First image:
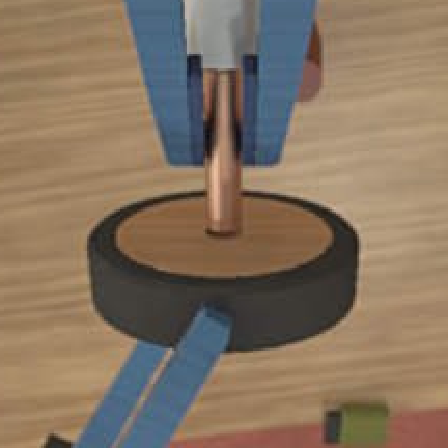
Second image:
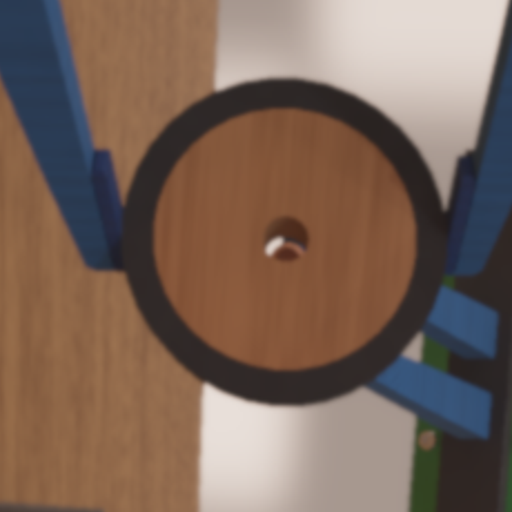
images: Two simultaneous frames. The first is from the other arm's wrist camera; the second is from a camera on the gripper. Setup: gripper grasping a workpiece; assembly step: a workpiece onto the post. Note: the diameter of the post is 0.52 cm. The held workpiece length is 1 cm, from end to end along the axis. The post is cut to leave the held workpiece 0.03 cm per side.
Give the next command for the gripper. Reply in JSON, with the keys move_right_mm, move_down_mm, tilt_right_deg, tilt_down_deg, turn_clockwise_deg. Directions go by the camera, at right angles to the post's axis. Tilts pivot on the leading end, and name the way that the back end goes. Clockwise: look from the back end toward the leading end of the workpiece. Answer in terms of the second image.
{"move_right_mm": 0.2, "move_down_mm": 0.1, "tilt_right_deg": 0, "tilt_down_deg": 0, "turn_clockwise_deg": 0}
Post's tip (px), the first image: (224, 230)
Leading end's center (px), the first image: (224, 231)
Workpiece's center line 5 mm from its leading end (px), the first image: (224, 261)
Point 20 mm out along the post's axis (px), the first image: (226, 343)
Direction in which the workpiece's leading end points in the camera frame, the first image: [0.01, -0.87, -0.49]
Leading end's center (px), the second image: (286, 258)
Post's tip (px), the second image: (287, 259)
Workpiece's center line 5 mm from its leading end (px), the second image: (286, 248)
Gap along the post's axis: 0.2 mm
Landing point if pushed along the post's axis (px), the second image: (286, 258)
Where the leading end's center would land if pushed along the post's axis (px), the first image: (224, 230)
